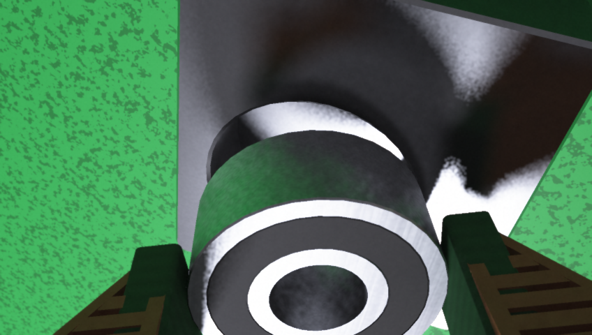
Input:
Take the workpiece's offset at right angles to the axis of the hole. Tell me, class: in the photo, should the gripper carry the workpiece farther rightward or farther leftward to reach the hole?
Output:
It should carry it farther leftward.

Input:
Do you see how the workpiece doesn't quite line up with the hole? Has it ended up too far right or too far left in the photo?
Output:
It's ended up too far right.

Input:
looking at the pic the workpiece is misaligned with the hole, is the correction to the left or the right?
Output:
to the left

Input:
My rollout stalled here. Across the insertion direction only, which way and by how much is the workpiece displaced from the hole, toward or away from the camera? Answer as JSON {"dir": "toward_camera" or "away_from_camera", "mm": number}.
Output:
{"dir": "toward_camera", "mm": 0.9}

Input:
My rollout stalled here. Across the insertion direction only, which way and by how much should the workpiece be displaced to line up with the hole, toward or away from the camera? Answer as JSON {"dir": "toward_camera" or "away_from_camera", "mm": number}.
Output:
{"dir": "away_from_camera", "mm": 0.9}

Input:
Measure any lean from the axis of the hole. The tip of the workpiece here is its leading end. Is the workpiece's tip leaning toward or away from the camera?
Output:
It's leaning away from the camera.

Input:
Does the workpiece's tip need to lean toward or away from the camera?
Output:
It needs to lean toward the camera.

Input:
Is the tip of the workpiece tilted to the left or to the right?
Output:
The tip is tilted to the left.

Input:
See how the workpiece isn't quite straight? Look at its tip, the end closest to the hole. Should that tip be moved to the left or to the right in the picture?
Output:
Right

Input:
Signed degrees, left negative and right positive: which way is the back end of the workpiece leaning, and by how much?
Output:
+16°
